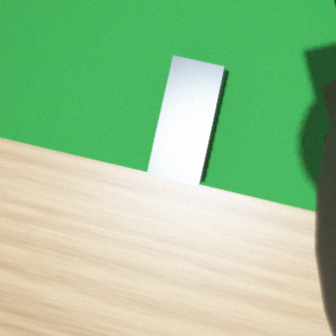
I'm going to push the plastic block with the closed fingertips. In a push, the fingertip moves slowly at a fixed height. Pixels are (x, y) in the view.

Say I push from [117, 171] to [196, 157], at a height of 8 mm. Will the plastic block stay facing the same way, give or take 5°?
No.
